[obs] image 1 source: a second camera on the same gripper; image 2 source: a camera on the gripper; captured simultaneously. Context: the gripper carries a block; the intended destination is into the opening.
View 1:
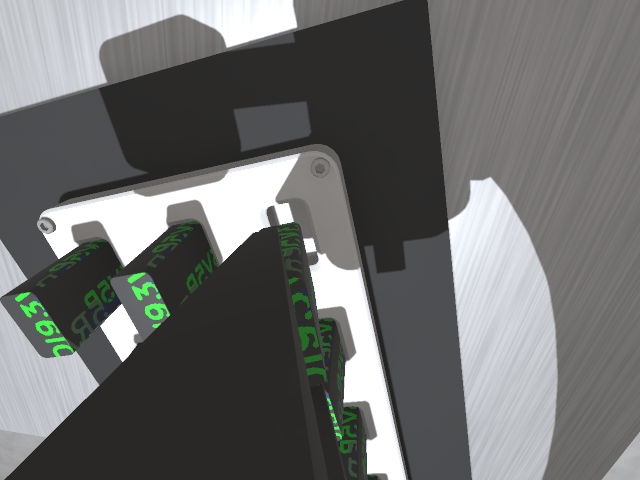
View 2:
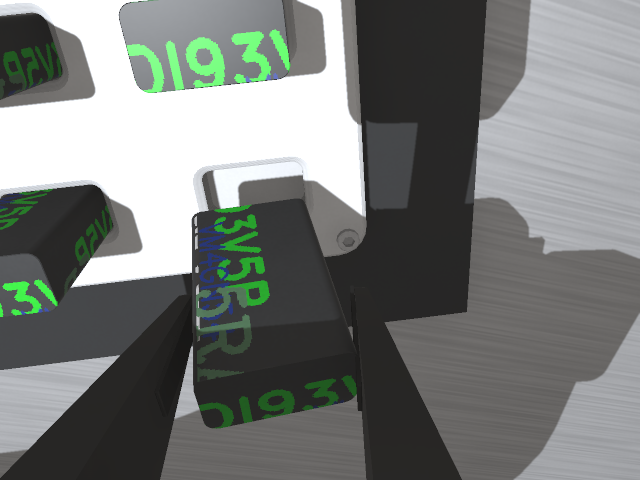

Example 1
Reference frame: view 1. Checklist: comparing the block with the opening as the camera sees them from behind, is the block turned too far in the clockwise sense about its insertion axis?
Yes
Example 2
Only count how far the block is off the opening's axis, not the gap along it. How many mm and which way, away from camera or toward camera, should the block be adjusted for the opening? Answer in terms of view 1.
0.7 mm away from the camera.
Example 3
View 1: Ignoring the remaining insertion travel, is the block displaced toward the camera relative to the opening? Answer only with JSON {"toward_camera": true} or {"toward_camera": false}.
{"toward_camera": true}
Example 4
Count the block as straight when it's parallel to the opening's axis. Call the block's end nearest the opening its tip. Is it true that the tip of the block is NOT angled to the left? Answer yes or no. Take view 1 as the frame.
no
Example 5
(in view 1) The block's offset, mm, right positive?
1.1 mm
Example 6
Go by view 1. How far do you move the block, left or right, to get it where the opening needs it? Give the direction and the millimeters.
1.1 mm left
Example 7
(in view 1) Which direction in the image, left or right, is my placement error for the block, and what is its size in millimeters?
Right, 1.1 mm
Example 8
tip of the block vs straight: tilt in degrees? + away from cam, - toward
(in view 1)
+12.0°
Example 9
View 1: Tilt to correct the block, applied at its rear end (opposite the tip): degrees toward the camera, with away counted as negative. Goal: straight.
-12.0°
